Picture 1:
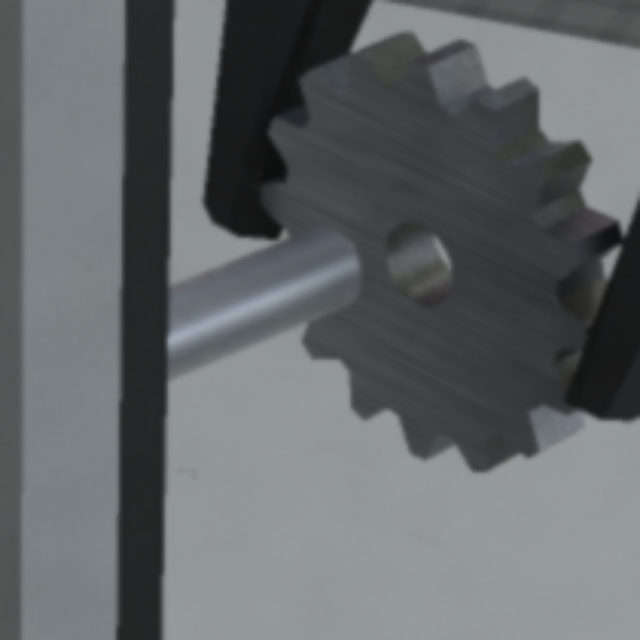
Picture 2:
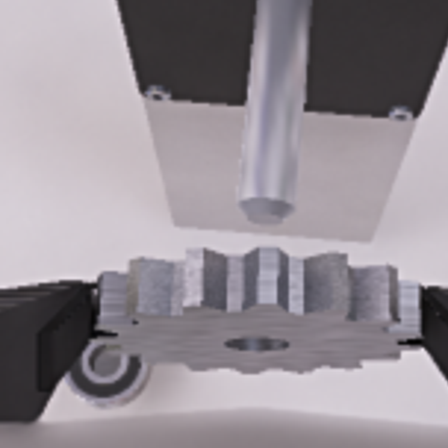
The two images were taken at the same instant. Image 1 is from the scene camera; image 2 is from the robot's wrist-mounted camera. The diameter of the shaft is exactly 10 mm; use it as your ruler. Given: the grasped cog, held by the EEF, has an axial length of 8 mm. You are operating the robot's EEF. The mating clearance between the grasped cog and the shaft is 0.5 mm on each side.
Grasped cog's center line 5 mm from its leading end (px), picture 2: [257, 325]
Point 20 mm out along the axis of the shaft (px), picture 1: [472, 208]
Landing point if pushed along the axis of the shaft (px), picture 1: [344, 295]
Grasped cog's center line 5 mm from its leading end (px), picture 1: [448, 250]
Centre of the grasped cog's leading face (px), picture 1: [418, 264]
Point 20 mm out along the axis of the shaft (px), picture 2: [254, 340]
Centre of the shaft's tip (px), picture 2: [265, 219]
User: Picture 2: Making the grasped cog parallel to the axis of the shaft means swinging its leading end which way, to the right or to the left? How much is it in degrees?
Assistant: 4° right
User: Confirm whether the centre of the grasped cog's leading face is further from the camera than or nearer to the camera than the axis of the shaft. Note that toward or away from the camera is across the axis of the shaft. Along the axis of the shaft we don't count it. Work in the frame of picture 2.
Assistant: Further
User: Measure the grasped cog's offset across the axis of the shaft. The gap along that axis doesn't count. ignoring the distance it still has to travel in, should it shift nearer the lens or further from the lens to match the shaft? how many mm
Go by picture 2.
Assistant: nearer the lens, 5 mm
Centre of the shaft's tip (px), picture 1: [345, 260]
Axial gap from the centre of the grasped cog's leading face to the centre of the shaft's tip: 12 mm
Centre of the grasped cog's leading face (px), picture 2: [258, 295]
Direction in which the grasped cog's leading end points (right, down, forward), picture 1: [-0.56, 0.29, -0.78]
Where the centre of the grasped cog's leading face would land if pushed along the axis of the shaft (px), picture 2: [264, 228]
